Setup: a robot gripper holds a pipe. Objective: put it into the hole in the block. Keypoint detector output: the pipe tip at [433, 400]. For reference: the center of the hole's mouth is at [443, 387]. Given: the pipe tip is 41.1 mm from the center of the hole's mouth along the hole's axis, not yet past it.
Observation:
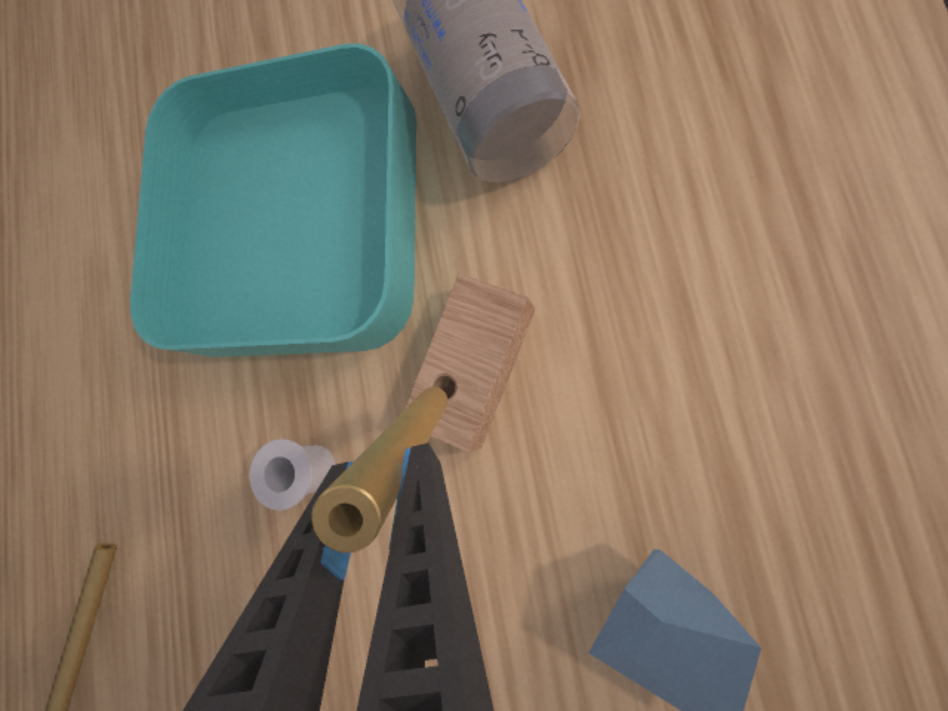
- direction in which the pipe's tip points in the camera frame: [0.02, -0.08, 1.00]
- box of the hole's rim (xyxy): [431, 375, 454, 400]
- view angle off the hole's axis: 19°
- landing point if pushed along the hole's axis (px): [461, 404]
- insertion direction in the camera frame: [0.24, 0.12, 0.96]

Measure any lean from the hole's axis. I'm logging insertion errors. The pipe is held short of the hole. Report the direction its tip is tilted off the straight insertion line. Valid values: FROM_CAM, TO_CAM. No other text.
FROM_CAM

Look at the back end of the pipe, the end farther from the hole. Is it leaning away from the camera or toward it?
Toward it

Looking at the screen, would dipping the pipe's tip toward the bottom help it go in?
Yes

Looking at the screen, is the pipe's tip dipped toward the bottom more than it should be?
No
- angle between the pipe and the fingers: 34°

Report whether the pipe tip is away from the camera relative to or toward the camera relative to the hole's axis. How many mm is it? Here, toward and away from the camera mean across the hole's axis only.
toward, 10.9 mm

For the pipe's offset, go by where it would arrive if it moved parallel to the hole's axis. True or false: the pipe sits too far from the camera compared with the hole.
False
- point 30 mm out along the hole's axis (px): [421, 383]
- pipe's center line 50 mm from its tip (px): [413, 427]
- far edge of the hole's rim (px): [431, 385]
